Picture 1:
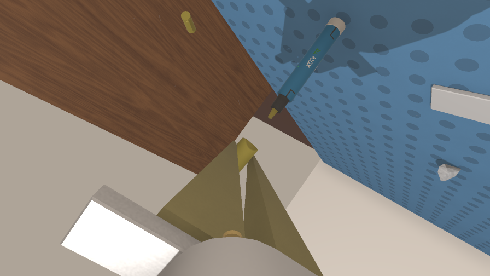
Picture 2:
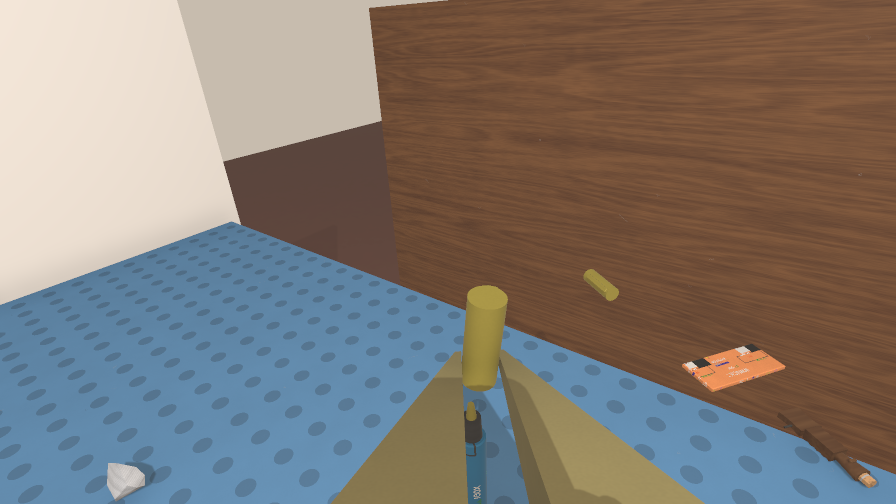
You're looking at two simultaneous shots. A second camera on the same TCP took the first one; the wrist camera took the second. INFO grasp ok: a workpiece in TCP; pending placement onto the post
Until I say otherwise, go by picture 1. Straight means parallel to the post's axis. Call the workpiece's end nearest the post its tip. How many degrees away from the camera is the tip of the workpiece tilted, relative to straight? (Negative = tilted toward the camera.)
4°
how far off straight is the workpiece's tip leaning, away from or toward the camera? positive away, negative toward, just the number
+4°
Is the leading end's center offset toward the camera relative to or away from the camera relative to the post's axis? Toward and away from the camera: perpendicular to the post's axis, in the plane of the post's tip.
toward
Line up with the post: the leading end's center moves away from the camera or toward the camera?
away
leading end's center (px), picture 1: (250, 143)
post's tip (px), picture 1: (269, 118)
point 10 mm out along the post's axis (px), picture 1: (261, 128)
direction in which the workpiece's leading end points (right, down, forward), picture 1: [0.65, -0.75, 0.14]
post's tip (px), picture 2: (470, 404)
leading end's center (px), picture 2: (478, 378)
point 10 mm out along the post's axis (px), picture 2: (470, 386)
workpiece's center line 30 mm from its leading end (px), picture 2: (485, 317)
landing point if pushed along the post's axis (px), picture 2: (479, 423)
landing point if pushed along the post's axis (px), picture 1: (271, 115)
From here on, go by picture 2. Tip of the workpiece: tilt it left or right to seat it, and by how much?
Right by 6°
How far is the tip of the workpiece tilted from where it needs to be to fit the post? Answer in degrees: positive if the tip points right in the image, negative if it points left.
-6°
